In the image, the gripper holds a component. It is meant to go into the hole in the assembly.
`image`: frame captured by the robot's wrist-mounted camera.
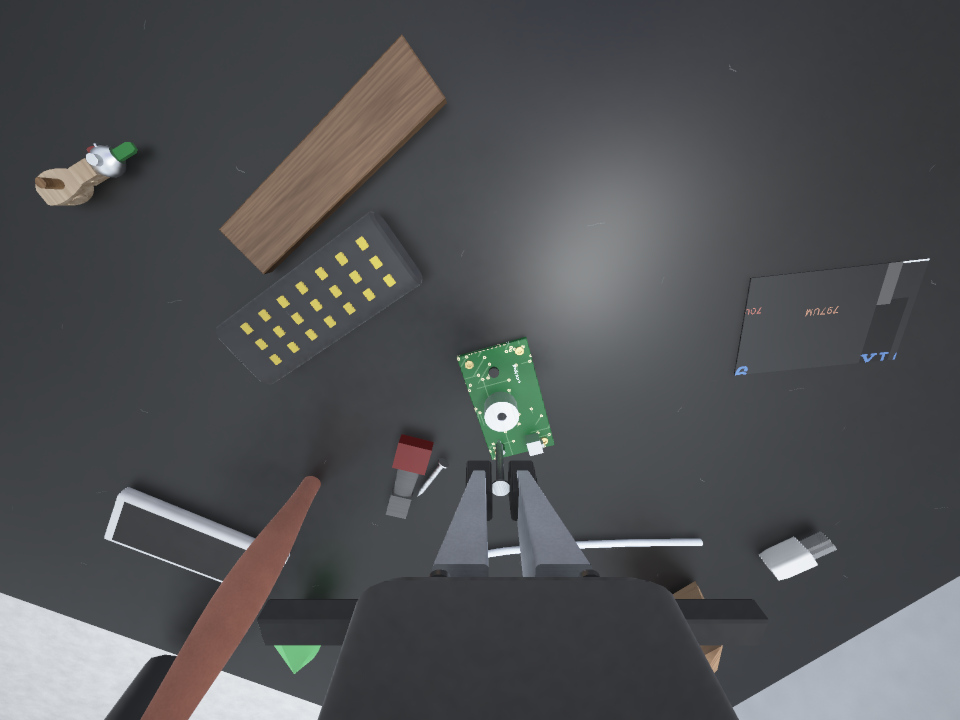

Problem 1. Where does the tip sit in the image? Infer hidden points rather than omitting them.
[498, 439]

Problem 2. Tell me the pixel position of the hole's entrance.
[501, 416]

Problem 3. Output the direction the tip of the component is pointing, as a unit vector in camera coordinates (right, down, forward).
[0.03, -0.38, 0.93]

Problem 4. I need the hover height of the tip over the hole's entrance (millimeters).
28.8

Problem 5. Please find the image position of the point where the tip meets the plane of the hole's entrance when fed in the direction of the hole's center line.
[496, 408]

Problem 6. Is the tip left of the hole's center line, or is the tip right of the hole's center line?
left

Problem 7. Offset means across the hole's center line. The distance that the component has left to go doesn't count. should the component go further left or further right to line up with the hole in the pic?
further right

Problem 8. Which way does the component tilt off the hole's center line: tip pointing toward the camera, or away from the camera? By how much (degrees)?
0°

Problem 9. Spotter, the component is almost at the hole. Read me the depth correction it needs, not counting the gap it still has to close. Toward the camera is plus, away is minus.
-5.7 mm

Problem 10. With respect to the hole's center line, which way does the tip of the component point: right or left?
right
